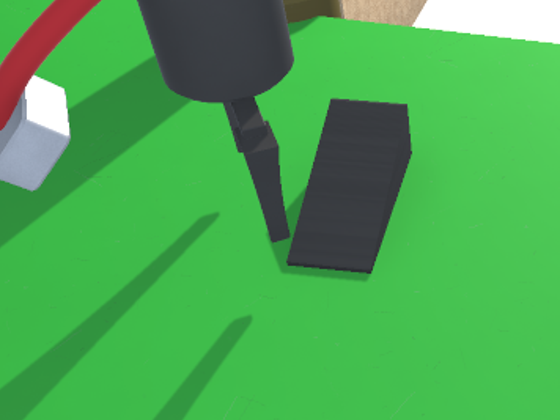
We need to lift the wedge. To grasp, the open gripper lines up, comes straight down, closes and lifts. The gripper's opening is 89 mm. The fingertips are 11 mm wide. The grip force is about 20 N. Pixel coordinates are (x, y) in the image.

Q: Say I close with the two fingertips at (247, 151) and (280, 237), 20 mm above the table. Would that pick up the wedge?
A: No
